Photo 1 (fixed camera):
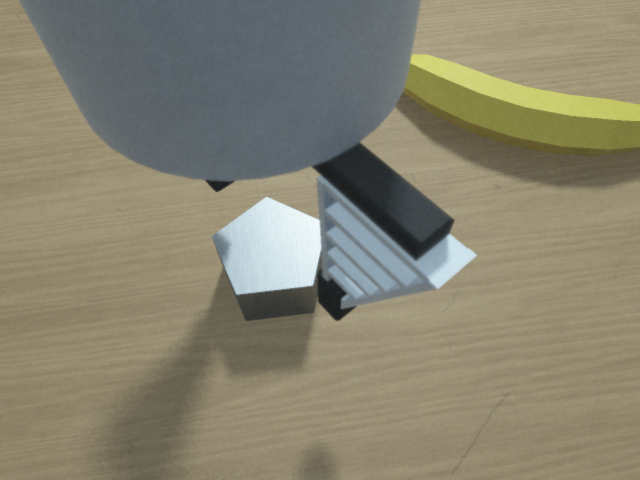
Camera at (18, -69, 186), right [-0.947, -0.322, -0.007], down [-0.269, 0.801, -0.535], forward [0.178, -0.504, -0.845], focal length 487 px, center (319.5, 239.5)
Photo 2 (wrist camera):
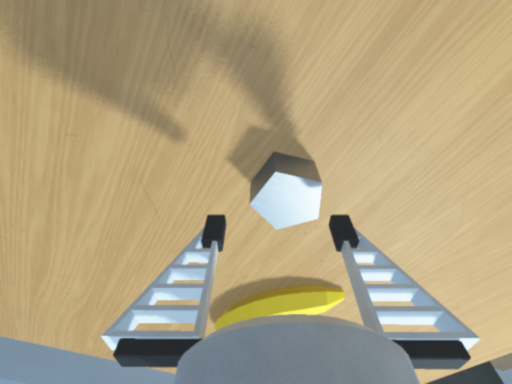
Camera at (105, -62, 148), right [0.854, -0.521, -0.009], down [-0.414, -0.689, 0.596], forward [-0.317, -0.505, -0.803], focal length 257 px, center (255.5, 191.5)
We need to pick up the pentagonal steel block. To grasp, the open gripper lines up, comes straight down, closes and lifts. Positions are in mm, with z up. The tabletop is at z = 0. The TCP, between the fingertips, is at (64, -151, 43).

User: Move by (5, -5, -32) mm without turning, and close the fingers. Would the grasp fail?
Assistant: No

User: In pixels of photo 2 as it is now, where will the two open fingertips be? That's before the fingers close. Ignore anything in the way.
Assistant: (241, 189) and (328, 189)

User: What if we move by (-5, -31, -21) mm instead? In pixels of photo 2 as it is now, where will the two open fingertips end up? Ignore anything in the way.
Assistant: (249, 230) and (333, 230)

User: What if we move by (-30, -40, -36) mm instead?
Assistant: (229, 236) and (302, 236)

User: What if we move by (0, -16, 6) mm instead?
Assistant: (241, 245) and (342, 245)

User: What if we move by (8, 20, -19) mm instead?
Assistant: (220, 170) and (321, 170)
